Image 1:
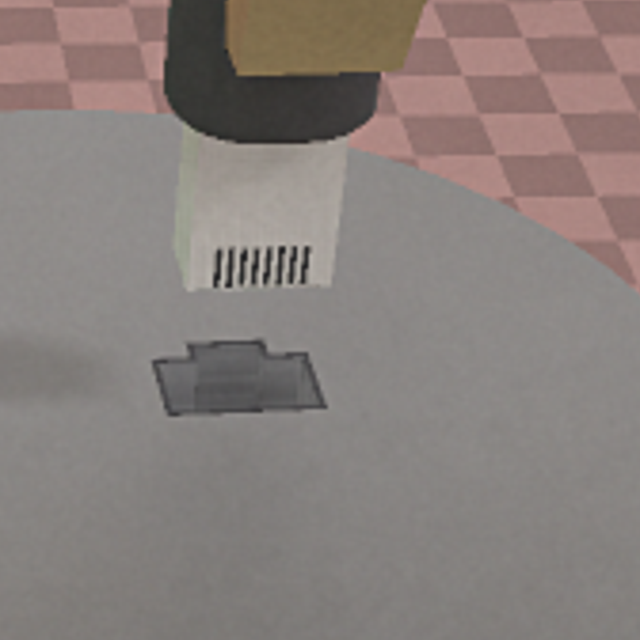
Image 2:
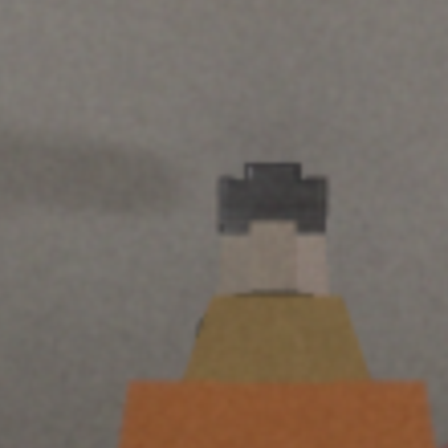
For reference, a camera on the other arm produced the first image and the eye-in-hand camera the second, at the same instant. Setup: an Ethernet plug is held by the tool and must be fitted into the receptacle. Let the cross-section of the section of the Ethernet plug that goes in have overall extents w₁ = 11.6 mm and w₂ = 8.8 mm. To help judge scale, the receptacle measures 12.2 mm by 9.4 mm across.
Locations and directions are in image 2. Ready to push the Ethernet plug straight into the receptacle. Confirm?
Yes. It's lined up and straight, so guide it straight in.
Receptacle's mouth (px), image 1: (238, 383)
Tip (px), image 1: (251, 268)
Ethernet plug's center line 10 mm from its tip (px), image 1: (262, 158)
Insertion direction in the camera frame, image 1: [-0.03, 0.75, 0.66]
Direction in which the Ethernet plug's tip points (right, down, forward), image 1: [-0.03, 0.75, 0.66]
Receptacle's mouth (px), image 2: (272, 207)
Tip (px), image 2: (273, 259)
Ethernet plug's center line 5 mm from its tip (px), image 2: (273, 285)
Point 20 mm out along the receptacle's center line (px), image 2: (272, 306)
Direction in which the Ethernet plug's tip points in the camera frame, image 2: [-0.01, -0.36, 0.93]
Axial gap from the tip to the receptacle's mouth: 11.1 mm
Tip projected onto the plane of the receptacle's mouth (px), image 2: (273, 207)
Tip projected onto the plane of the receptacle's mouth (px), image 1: (239, 384)
